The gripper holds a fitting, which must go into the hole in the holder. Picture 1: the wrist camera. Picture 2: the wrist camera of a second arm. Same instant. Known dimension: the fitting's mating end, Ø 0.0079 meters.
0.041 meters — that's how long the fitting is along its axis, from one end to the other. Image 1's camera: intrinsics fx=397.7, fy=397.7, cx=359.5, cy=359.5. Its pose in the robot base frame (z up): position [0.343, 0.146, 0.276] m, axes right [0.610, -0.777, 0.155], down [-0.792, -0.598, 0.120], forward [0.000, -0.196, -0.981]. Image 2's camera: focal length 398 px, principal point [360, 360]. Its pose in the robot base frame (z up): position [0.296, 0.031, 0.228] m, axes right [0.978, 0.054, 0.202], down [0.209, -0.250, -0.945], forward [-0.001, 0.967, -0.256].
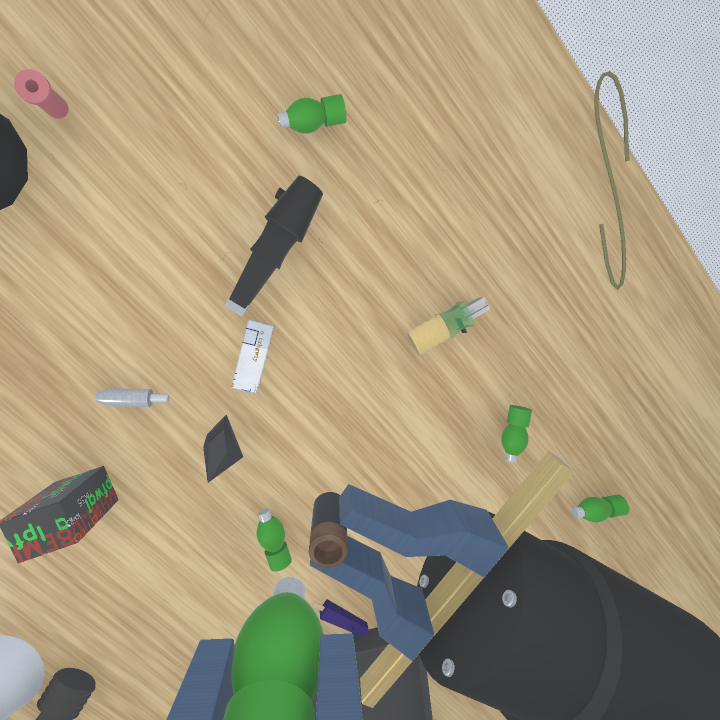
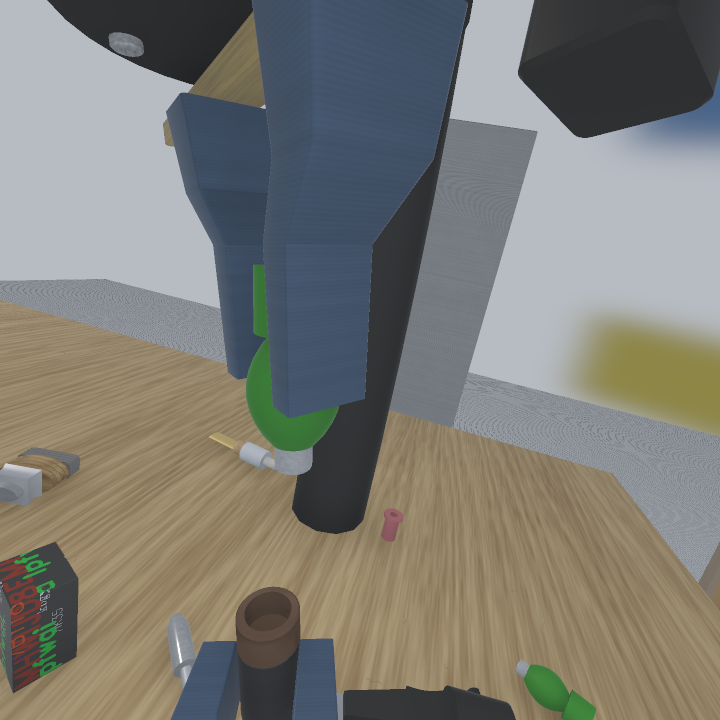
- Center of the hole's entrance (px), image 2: [268, 610]
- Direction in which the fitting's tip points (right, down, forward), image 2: [-0.06, 0.97, 0.24]
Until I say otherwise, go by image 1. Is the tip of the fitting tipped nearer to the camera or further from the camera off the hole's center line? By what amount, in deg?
Further, 2°
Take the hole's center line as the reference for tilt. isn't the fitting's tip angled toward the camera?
no
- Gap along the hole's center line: 24.1 mm
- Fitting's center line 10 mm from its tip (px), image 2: [294, 421]
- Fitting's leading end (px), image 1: [289, 589]
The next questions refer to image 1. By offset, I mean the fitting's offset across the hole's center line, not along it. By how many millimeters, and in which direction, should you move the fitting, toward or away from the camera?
9.1 mm away from the camera
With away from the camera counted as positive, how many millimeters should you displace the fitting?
9.1 mm
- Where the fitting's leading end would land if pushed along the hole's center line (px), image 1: [299, 525]
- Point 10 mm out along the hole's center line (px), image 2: [266, 567]
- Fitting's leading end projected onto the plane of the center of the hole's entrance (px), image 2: [294, 561]
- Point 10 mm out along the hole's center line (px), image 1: [327, 577]
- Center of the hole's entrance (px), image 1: [328, 552]
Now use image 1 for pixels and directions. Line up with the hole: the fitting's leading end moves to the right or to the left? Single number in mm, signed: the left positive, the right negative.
-9.7
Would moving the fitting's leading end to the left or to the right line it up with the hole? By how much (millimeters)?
Right, 9.7 mm
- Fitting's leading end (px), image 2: [293, 465]
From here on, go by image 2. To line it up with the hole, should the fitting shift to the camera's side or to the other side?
the camera's side
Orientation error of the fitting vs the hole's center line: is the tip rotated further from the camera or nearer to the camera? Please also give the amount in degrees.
Nearer, 1°
